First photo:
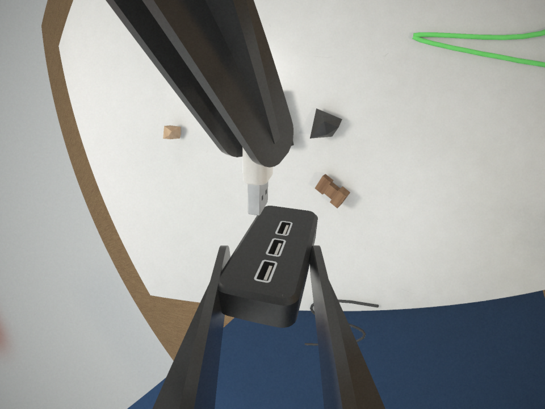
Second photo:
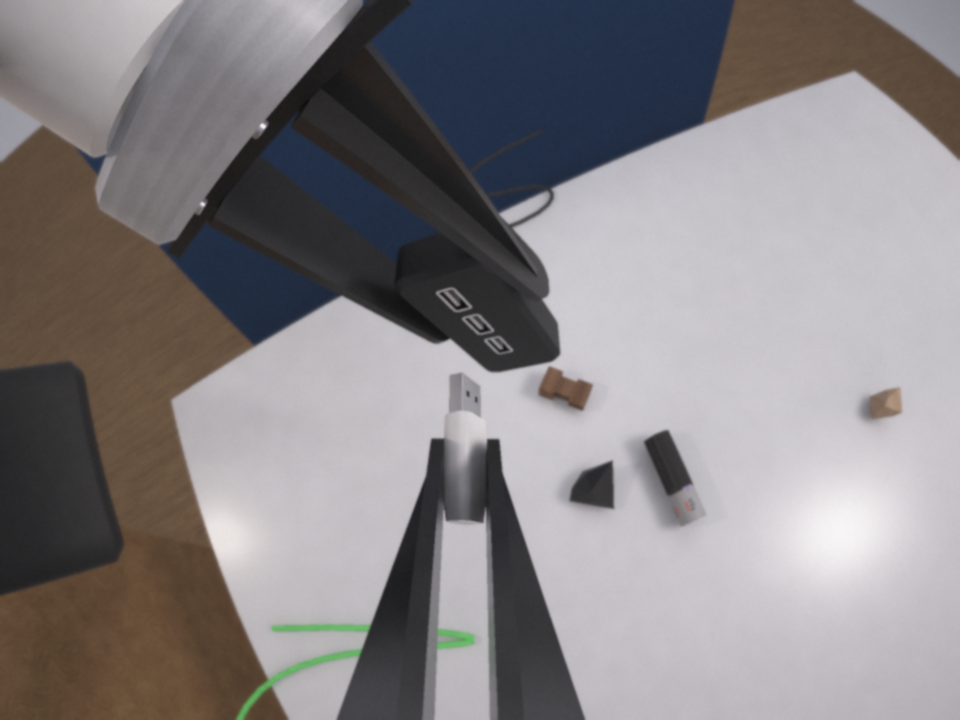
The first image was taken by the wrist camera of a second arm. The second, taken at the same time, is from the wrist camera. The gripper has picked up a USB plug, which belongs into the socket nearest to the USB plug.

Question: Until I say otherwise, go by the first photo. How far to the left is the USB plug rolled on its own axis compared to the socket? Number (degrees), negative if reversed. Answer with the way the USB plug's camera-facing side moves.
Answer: -1
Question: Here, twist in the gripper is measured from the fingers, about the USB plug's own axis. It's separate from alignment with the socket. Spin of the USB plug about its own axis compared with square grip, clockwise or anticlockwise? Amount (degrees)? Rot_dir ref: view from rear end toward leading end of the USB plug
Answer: 28° anticlockwise
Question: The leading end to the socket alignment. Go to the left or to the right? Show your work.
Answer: Leading end at (258, 207), socket at (266, 270)
Gap along the axis ≈ 29.0 mm
Pushed straight in, it lands at (258, 267)
Its miss has a component of 7.8 px to the left
Scale that way ≈ 2.33 px/mm
Offset = 7.8 / 2.33 = 3.3 mm
So: Right
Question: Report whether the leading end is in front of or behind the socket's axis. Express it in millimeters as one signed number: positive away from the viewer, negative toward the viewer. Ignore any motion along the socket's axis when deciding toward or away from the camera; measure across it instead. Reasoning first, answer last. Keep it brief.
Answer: The first photo: leading end at (258, 207), socket at (266, 270)
The second photo: leading end at (465, 380), socket at (454, 300)
Let g be the gap along the axis, d the offset away from the first photo's camera, and s the offset to the right in the first photo
s ≈ -3.4 mm
In the first photo it looks 23.5 mm out along the axis: 0.76 g + 0.64 d + 0.01 s = 23.5
In the second photo it looks 3.9 mm across the axis (right is positive): 0.7 d - 0.71 s = 3.9
Solving: g = 29.2 mm, d = 2.1 mm
So: 2.1
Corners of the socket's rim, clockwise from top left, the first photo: (264, 261), (275, 263), (268, 281), (256, 279)
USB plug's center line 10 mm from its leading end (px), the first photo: (258, 183)
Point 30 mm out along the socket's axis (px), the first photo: (267, 208)
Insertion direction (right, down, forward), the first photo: [-0.03, 0.90, 0.44]
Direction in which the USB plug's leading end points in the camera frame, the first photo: [-0.03, 0.90, 0.44]
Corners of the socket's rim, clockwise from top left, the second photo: (438, 292), (452, 288), (469, 307), (456, 310)
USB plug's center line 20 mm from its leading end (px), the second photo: (465, 444)
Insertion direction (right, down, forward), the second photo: [-0.01, -0.90, 0.43]
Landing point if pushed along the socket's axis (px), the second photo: (466, 299)
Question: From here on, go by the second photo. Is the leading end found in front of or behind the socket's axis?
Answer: In front
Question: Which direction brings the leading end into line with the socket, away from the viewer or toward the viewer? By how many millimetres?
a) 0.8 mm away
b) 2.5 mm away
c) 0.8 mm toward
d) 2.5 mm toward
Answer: a
